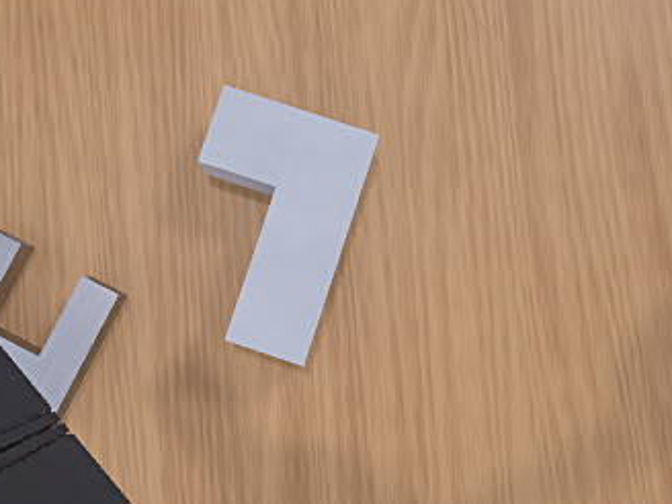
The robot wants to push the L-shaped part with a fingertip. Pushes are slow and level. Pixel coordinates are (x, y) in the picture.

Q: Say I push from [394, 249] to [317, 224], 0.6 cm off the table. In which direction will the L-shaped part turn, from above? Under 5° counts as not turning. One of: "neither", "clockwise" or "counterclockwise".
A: neither
